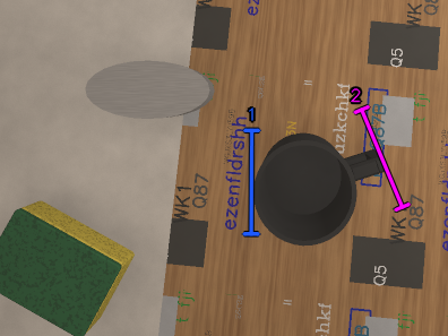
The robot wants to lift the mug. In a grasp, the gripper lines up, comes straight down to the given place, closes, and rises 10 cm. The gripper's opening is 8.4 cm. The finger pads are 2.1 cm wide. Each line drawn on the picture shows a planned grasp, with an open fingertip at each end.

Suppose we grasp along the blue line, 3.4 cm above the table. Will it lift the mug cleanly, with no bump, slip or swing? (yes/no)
no
